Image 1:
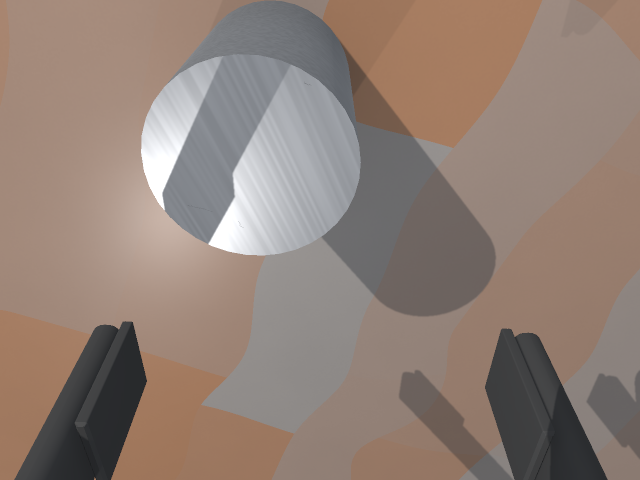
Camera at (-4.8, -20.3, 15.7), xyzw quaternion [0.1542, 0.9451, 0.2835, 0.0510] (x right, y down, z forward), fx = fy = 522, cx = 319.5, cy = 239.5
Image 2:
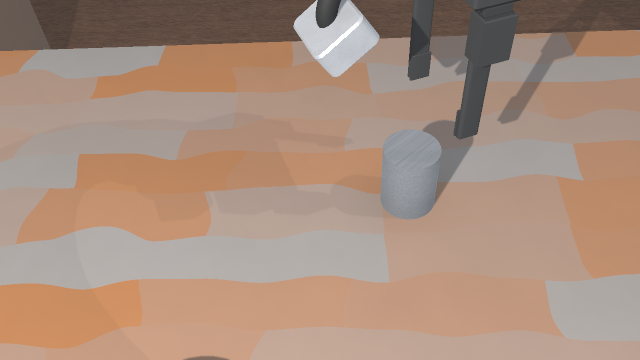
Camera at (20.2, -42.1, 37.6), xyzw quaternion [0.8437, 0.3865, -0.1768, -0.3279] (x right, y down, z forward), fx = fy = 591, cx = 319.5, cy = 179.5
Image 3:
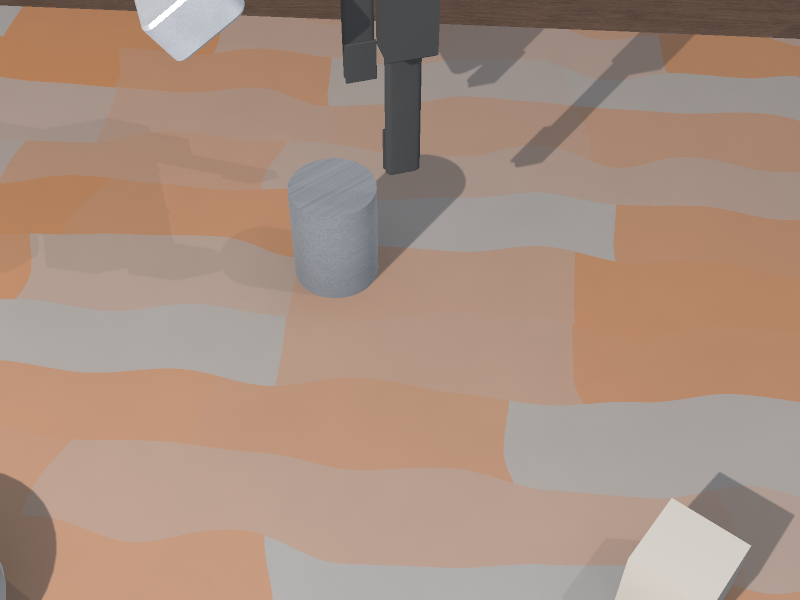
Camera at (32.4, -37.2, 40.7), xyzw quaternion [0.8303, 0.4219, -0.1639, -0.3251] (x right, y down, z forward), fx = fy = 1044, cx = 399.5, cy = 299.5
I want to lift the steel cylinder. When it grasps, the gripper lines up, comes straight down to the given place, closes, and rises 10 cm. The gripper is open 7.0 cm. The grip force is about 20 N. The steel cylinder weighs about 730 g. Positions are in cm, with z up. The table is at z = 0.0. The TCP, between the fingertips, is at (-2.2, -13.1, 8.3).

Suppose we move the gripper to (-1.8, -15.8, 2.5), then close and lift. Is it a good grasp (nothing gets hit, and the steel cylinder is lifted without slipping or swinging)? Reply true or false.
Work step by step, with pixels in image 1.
Open fingertips: (139, 126) and (402, 132)
Their height above the table: 2.5 cm
Way in: clear.
The fingers overlap it by 3.3 cm from their tips.
Width at the pads: 4.4 cm
Once gripped, the pads press on it head-on.
Weight: about 730 g
Center of mass: (265, 116), 0.5 cm horizontally from the middle of where it's gripped
The pads can hold that.
Answer: true
